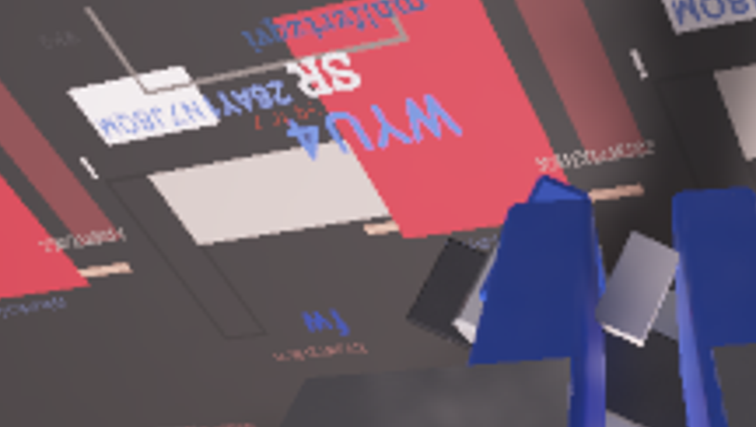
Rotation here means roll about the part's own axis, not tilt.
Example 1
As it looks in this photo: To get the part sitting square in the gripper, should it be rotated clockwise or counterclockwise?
Counterclockwise
